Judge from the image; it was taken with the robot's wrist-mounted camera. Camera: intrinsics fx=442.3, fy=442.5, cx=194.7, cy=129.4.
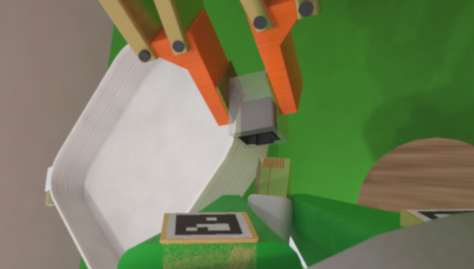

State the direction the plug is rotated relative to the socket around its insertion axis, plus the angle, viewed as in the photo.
clockwise, 11°
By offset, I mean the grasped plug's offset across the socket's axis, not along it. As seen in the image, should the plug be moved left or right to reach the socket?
Left
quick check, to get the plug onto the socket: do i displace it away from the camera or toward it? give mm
away from the camera, 2.7 mm
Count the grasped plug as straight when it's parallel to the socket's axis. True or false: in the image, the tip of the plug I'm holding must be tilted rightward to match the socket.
False
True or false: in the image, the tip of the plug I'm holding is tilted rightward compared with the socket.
True
